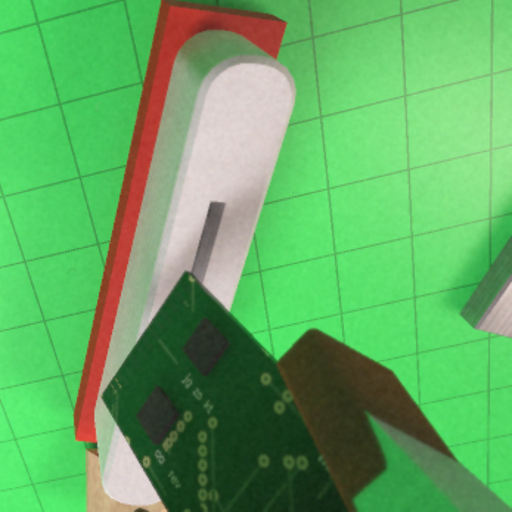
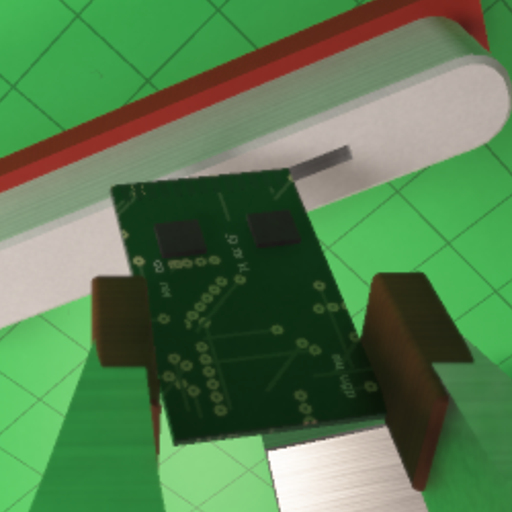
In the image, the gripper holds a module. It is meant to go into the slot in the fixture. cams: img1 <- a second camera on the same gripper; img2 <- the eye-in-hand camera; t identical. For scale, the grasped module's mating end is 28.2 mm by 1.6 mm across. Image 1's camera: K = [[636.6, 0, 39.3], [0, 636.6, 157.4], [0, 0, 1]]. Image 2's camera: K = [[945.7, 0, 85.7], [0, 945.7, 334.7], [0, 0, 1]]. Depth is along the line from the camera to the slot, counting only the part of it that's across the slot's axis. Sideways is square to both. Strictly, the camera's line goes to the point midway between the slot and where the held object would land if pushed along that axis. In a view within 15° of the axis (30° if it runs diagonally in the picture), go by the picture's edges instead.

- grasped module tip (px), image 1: [144, 335]
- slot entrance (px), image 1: [198, 272]
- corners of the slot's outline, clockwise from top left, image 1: [210, 200], [226, 202], [187, 337], [173, 335]
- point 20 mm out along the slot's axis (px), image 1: [229, 344]
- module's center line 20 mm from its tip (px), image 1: [208, 420]
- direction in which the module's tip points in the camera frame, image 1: [-0.34, -0.40, 0.85]
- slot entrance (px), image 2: [264, 185]
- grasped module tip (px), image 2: [199, 179]
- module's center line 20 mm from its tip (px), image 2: [231, 276]
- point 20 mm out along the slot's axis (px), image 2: [287, 246]
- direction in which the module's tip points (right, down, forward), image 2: [-0.16, -0.79, 0.60]
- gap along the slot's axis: 8.3 mm
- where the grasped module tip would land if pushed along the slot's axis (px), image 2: [193, 156]
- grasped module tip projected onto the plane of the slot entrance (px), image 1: [137, 306]

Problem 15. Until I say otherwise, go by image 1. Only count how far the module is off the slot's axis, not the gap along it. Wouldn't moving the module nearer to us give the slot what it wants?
Yes

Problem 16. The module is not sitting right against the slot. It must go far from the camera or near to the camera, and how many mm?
Near to the camera, by 3.4 mm.

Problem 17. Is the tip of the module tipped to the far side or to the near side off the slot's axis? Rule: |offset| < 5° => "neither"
near side

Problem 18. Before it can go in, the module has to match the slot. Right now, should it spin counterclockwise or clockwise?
counterclockwise

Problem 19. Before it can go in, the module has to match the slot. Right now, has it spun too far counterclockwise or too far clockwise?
clockwise

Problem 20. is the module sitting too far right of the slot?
no

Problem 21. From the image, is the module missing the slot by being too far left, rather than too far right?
Yes

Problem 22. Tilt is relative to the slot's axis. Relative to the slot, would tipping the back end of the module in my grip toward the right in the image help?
No
